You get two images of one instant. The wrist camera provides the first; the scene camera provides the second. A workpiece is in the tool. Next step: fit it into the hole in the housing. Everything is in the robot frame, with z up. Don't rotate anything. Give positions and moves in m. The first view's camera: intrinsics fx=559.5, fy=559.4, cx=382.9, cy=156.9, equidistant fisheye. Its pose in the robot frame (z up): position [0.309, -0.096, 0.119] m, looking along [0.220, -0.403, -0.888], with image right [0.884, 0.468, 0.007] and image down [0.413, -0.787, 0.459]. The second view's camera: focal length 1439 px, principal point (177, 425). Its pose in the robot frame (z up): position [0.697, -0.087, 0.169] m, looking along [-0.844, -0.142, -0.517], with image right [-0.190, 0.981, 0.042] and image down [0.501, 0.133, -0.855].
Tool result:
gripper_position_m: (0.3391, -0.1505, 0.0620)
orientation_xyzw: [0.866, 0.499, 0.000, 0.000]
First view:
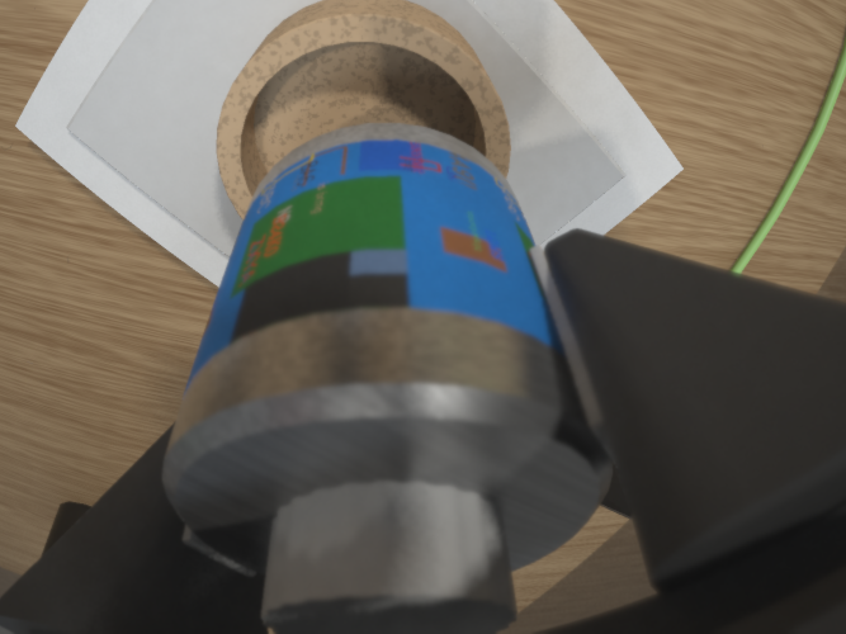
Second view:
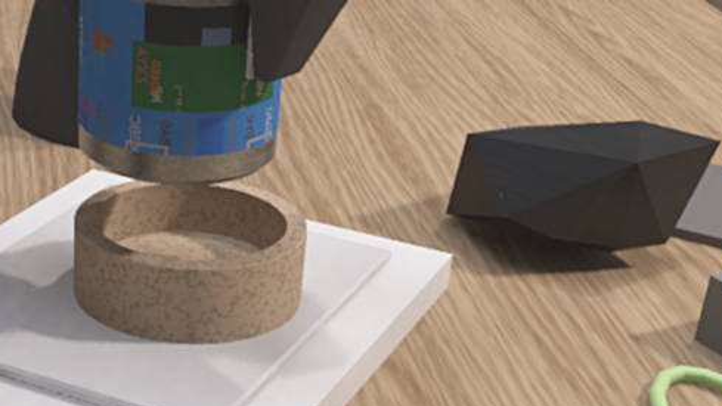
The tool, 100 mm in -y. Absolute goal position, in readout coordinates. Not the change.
(0.3391, -0.2505, 0.0620)
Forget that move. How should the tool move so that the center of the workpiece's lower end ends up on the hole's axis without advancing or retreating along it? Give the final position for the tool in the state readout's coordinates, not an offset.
(0.3323, -0.1471, 0.0620)
